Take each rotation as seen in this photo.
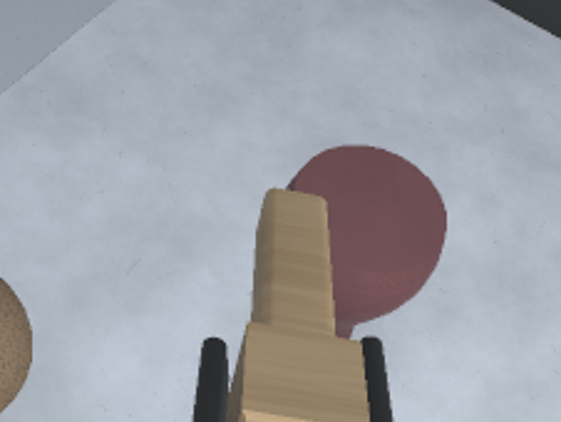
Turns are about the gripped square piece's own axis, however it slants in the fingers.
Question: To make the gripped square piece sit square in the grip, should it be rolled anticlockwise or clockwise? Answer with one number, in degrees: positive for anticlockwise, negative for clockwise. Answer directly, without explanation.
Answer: 14

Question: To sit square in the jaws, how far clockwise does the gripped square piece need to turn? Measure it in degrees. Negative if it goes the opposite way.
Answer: -14
